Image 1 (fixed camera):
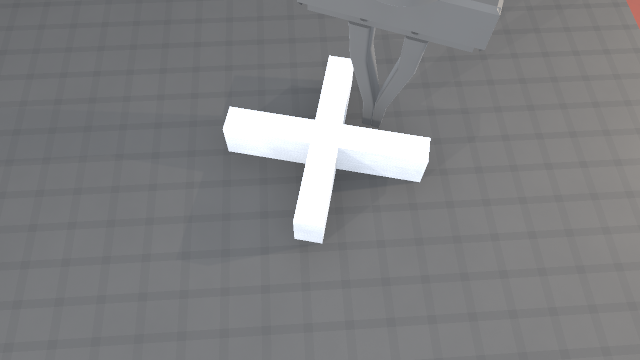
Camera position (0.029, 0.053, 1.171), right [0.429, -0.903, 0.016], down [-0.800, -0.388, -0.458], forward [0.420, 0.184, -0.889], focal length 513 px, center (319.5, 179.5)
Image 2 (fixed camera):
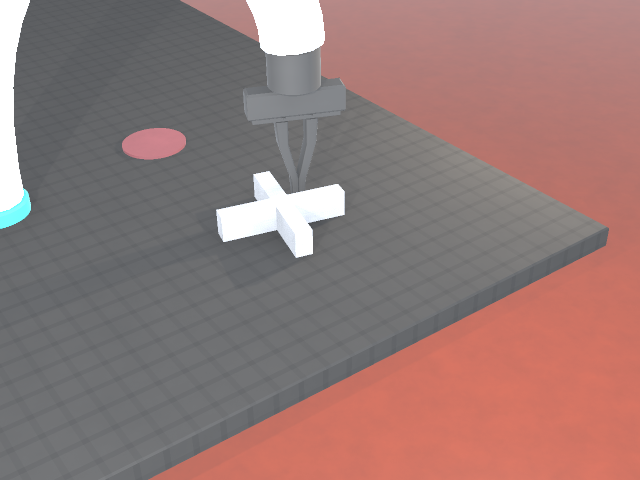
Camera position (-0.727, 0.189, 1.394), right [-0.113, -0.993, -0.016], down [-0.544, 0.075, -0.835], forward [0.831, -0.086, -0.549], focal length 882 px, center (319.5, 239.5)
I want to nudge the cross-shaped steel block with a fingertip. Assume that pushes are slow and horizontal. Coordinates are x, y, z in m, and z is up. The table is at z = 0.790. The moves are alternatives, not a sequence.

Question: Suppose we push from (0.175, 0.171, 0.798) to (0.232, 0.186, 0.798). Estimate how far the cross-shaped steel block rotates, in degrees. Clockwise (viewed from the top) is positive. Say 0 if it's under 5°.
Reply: 21

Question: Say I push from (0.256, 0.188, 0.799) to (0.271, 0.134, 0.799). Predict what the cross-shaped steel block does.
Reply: It slides, and turns clockwise by about 20° (seen from above).

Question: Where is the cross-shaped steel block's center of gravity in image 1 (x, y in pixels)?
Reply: (325, 144)
